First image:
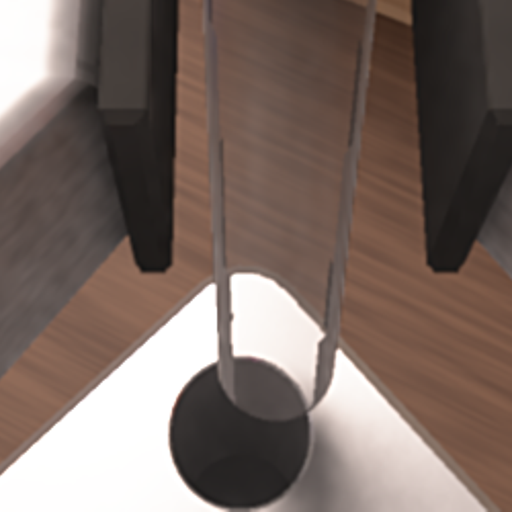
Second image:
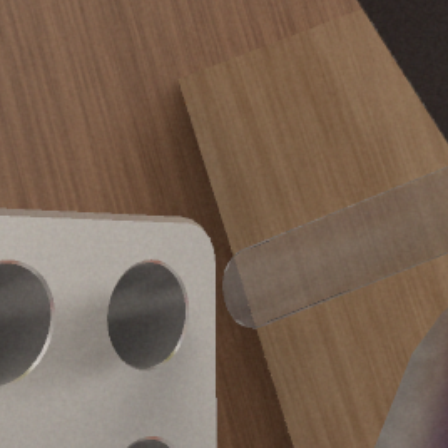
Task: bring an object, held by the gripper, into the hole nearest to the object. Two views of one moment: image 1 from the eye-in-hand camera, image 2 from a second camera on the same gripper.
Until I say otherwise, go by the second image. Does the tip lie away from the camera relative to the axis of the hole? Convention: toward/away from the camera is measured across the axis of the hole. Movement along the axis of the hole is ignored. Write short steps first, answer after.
Tip at (245, 290), hole at (150, 313)
Gap along the axis ≈ 11.8 mm
Pushed straight in, it lands at (174, 311)
Its miss has a component of 25.3 px away from the camera
Scale that way ≈ 6.21 px/mm
Offset = 25.3 / 6.21 = 4.1 mm
Final answer: Yes
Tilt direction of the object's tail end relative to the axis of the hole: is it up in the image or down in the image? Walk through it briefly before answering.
Tip at (245, 290)
20 mm back along its center line: (378, 237)
If it were straight, that would be at (373, 250)
The difference has a component of 11.8 px up in the image
At about 8.32 px/mm, that's 11.8 / 8.32 = 1.4 mm
Its tail end leans asin(1.4 / 20) = 4° that way, so its tip points down in the image
Final answer: Up
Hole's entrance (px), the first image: (240, 431)
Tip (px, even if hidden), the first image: (276, 364)
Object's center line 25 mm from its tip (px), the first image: (280, 233)
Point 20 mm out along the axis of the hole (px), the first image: (239, 374)
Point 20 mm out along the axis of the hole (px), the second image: (274, 275)
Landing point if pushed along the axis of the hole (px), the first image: (274, 398)
